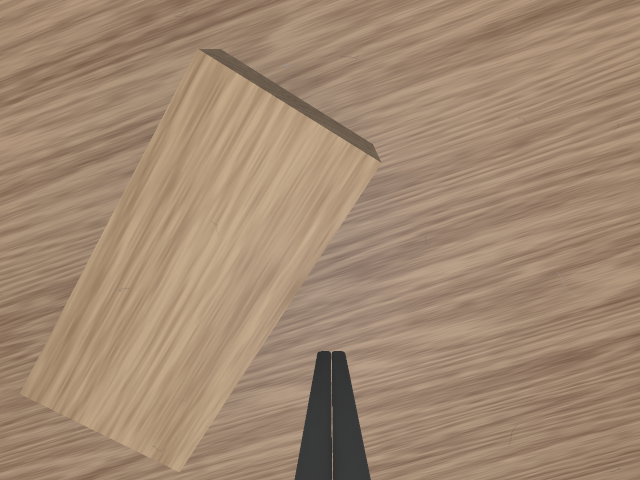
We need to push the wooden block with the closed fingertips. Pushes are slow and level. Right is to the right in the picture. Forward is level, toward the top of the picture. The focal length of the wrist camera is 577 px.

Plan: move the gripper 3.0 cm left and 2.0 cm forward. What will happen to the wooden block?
It slides along with almost no turn.
